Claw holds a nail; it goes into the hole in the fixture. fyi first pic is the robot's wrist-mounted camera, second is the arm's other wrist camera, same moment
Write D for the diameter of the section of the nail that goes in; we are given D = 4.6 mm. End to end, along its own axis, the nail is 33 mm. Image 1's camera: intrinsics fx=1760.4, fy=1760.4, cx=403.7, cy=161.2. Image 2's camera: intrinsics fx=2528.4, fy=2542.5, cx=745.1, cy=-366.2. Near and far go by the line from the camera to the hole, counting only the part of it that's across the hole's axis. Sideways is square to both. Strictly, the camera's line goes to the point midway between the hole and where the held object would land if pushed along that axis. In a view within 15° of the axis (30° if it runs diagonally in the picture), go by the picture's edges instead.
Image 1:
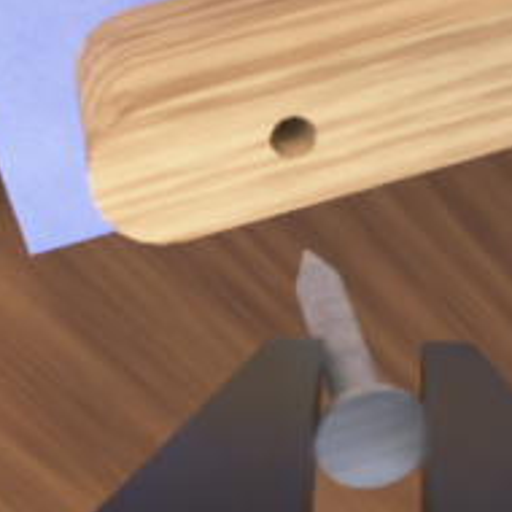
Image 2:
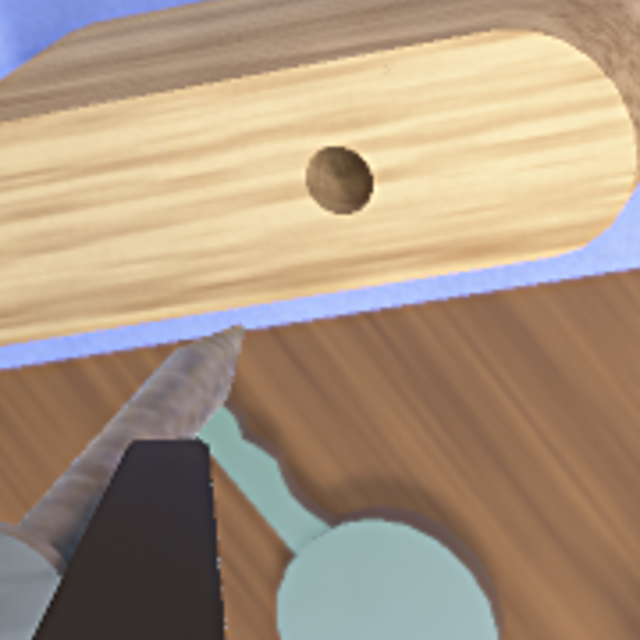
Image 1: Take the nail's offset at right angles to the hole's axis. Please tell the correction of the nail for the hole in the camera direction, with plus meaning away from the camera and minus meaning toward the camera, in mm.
+1 mm

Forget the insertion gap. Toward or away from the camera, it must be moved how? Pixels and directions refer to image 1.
Away from the camera

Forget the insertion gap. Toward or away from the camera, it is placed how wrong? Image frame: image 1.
Too much toward the camera

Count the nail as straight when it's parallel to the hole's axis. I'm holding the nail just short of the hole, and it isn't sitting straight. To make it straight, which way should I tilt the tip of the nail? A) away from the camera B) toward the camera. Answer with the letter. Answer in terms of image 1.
B

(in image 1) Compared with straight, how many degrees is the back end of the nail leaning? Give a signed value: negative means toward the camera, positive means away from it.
-1.7°

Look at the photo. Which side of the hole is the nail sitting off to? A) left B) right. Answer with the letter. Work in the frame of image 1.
A

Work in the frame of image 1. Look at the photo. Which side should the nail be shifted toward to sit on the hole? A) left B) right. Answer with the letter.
B
